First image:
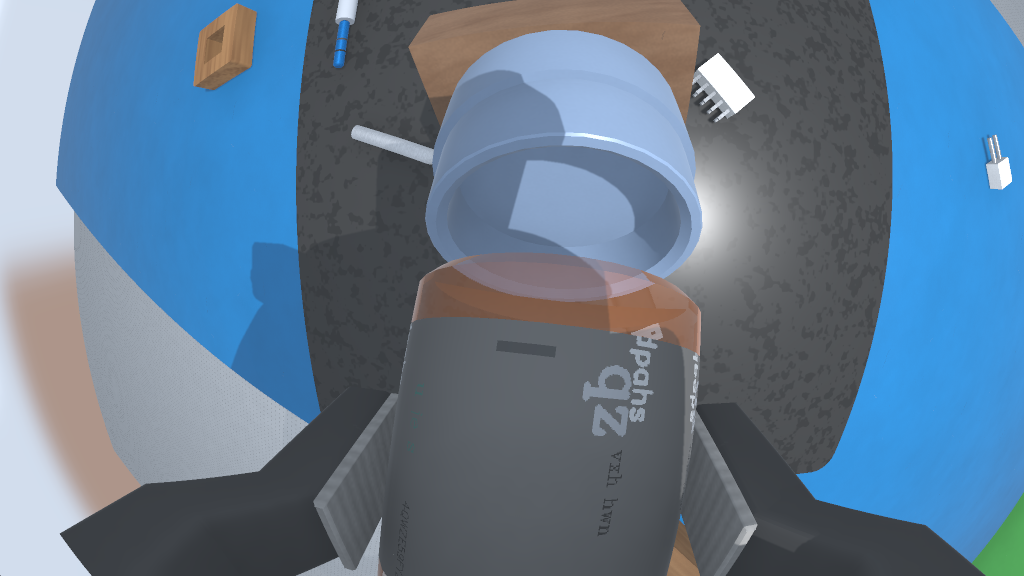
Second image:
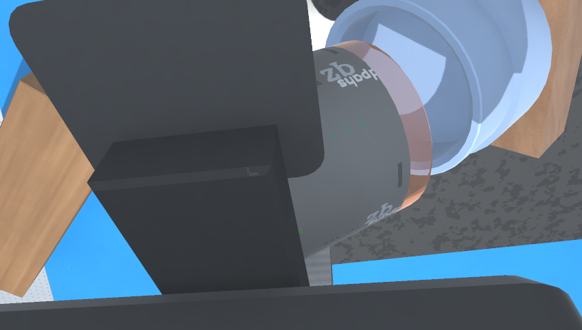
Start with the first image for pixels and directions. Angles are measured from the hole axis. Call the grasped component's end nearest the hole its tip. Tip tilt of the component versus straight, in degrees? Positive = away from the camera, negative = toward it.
-11°
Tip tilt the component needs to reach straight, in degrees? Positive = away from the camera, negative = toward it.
+11°
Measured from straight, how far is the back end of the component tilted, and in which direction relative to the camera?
11°, away from the camera
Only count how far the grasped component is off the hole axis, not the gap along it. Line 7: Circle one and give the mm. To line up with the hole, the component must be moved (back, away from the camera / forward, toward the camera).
Back, away from the camera, 7.6 mm
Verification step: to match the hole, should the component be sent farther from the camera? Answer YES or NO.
YES
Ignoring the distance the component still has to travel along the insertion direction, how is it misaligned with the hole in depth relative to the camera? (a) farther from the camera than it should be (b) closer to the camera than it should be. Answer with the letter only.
b
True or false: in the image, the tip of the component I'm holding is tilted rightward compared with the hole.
True
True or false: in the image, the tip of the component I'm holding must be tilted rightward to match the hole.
False
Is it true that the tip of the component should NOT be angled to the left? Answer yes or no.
no
